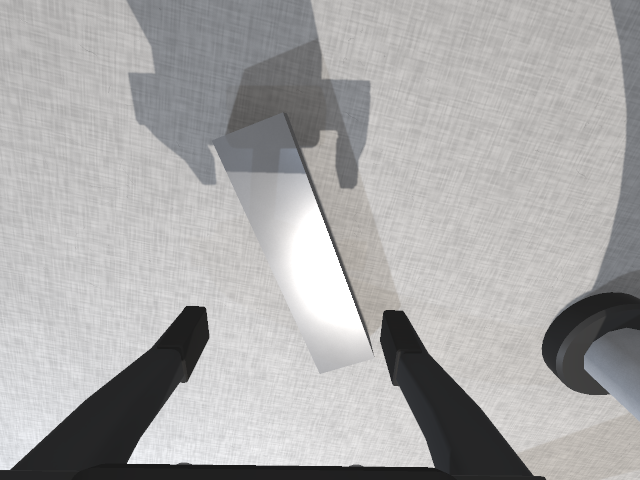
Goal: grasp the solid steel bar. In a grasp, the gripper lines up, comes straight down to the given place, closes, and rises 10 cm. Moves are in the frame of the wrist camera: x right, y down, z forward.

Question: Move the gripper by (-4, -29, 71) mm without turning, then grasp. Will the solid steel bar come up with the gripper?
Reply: No.

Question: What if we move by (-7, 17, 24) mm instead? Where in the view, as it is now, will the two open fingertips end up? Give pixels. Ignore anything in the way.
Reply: (211, 343) and (358, 346)

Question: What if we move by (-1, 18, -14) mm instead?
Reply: (193, 378) and (385, 382)
